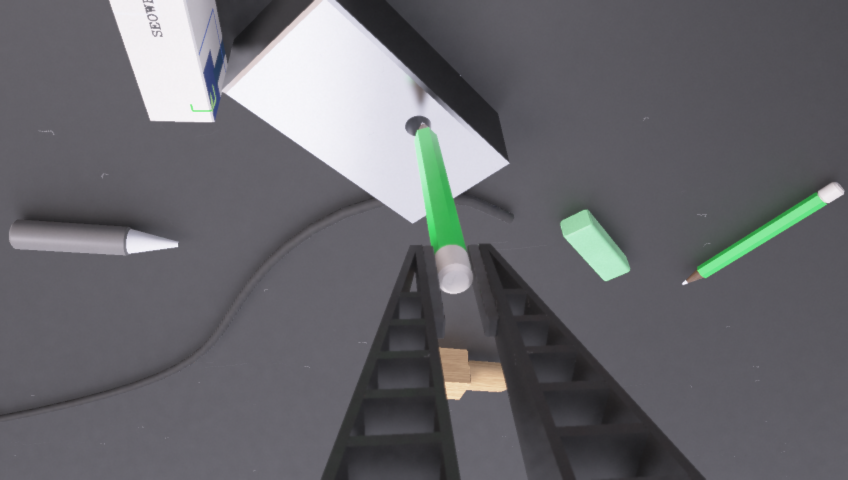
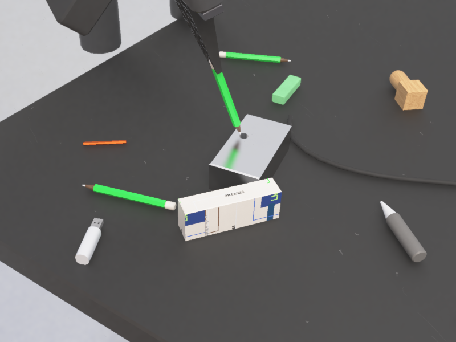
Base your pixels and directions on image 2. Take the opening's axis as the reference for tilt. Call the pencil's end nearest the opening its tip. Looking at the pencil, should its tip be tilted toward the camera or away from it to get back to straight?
toward
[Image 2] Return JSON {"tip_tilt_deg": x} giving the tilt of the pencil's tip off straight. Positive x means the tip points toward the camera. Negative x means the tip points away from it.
{"tip_tilt_deg": -9}
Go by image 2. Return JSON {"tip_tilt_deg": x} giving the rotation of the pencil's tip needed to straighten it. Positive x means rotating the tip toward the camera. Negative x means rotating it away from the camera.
{"tip_tilt_deg": 9}
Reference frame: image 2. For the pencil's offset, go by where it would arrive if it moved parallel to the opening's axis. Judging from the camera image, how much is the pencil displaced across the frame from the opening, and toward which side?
3 mm toward the left
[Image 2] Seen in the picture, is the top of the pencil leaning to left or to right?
left
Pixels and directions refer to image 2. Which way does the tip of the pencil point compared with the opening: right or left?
Right
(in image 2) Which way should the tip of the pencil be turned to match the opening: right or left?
Left
